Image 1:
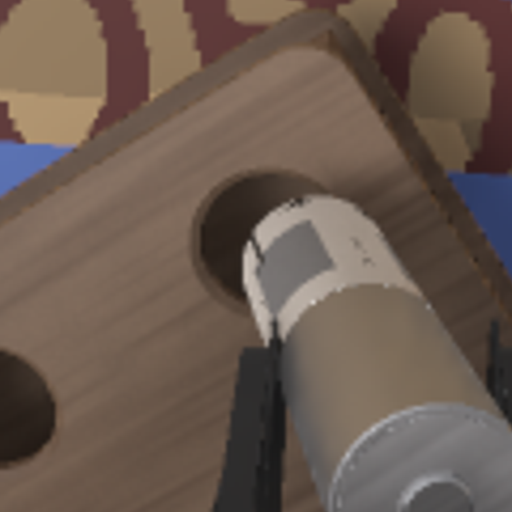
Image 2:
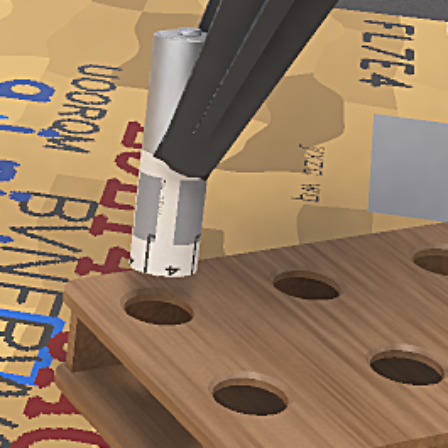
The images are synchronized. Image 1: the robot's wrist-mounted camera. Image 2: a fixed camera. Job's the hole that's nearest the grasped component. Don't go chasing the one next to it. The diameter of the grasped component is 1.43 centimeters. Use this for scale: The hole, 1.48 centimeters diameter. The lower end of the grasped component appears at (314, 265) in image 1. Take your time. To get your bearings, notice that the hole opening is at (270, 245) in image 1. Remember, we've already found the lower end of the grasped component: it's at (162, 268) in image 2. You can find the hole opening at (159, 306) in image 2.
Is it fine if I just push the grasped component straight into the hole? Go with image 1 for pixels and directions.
No. Swing the grasped component's rear end 11 degrees left and 3 degrees away from the camera, pivoting on its tip. Shift the grasped component 4.7 mm left and 1.1 mm away from the camera. Then slide it straight in.
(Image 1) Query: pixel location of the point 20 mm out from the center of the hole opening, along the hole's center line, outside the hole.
(254, 318)
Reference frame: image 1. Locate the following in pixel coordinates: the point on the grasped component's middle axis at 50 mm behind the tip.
(434, 501)
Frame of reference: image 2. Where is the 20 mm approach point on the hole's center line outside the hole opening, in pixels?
(170, 221)
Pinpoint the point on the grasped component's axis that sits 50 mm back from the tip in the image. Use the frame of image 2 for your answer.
(189, 34)
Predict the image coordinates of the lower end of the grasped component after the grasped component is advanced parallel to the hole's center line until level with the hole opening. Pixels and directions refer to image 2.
(159, 295)
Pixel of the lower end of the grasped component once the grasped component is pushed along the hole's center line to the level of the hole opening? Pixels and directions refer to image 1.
(317, 243)
